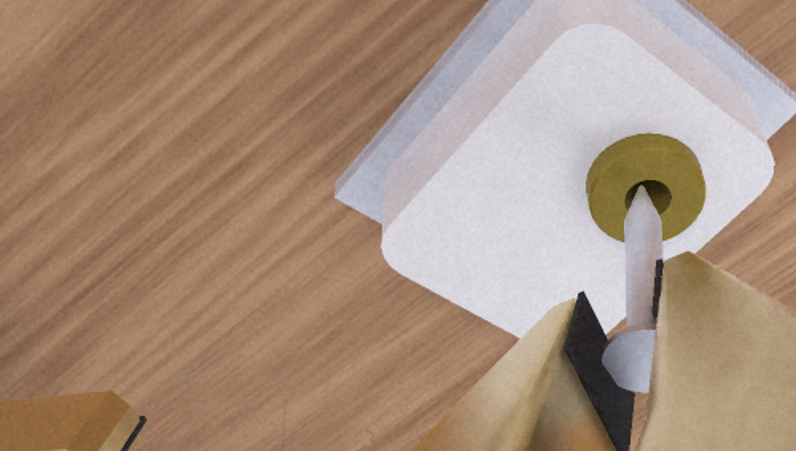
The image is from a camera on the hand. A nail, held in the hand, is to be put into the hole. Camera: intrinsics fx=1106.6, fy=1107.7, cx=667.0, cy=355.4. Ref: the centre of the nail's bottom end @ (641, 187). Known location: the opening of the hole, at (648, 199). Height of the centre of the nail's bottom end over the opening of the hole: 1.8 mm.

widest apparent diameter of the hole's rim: 47 px
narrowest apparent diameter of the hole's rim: 38 px
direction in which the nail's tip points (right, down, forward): [-0.04, -0.73, 0.68]
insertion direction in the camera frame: [-0.15, -0.69, 0.71]
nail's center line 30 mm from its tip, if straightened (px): (674, 329)
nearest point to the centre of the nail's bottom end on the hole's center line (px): (649, 206)
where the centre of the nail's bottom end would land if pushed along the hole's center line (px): (639, 180)
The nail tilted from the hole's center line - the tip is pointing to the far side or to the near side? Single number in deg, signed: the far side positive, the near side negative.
-1.2
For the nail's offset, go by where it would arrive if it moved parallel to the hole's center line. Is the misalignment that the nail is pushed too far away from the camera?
No
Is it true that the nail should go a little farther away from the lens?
Yes
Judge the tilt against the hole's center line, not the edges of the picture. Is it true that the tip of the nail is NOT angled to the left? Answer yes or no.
yes
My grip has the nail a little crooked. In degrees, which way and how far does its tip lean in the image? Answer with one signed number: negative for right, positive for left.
-6.8°
